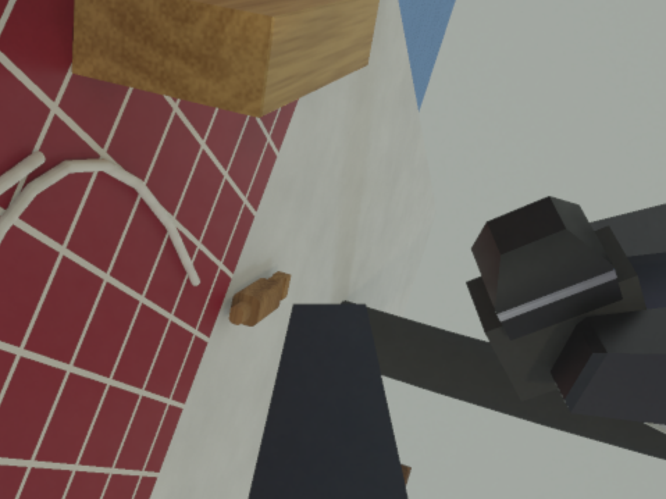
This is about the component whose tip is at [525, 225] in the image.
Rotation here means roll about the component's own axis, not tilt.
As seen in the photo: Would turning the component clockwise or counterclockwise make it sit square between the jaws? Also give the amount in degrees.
Counterclockwise, 3°
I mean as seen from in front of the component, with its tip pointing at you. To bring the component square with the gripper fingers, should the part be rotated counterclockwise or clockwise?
Counterclockwise
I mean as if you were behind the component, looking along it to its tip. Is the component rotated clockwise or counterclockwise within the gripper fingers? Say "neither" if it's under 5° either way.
neither
